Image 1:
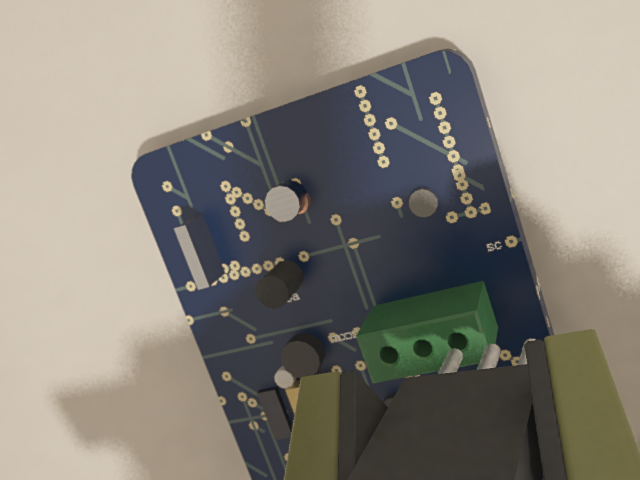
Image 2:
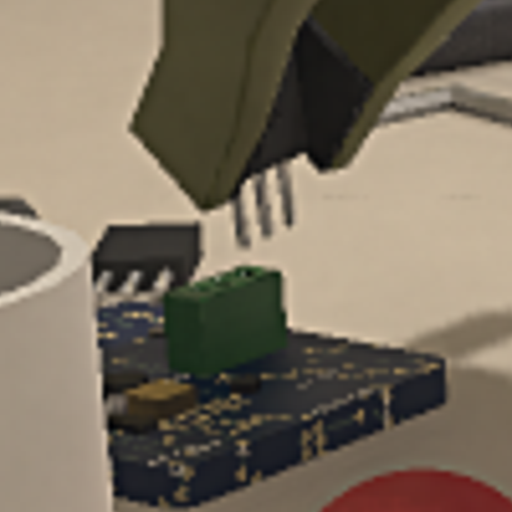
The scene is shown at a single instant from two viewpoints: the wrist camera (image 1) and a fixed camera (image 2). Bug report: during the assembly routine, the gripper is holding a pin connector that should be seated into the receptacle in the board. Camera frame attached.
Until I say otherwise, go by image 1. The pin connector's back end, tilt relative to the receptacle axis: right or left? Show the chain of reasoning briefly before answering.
Leading end at (492, 350)
20 mm back along its center line: (461, 435)
If it were straight, that would be at (479, 433)
The difference has a component of 16.8 px left
At about 9.83 px/mm, that's 16.8 / 9.83 = 1.7 mm
Its back end leans asin(1.7 / 20) = 5° that way, so its leading end points right
Answer: left

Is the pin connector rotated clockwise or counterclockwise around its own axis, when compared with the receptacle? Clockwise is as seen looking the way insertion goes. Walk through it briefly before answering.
Across its leading end, its midline runs from (448, 356) to (539, 345)
Matched to the receptacle, that would run from (449, 357) to (538, 343)
So it's rolled about 2° clockwise
Answer: clockwise

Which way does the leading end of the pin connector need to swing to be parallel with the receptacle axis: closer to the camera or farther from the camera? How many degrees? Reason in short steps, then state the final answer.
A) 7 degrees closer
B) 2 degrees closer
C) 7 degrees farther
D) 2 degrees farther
If it were straight, the pin connector would be seen about 26° from end-on
It's seen about 28° from end-on
Its back end leans 28 - 26 = 2° farther from the camera, so its leading end points closer to the camera
Answer: D

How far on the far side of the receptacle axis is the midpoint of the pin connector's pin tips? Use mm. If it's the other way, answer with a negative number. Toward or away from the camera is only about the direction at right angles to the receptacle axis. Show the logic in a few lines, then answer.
Image 1: leading end at (492, 350), receptacle at (422, 349)
Image 2: leading end at (268, 235), receptacle at (222, 281)
Let g be the gap along the axis, d the offset away from image 1's camera, and s the offset to the right in image 1
s ≈ 9.1 mm
In image 1 it looks -3.1 mm out along the axis: 0.46 g + 0.88 d - 0.08 s = -3.1
In image 2 it looks 6.2 mm out along the axis: 0.97 g - 0.25 d + 0.07 s = 6.2
Solving: g = 4.4 mm, d = -5.0 mm
Answer: -5.0
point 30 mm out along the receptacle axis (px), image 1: (376, 475)
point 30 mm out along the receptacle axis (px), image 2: (205, 85)
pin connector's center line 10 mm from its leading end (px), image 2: (258, 172)
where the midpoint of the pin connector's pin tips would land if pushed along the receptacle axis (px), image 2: (270, 264)
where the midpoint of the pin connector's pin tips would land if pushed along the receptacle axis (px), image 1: (495, 336)
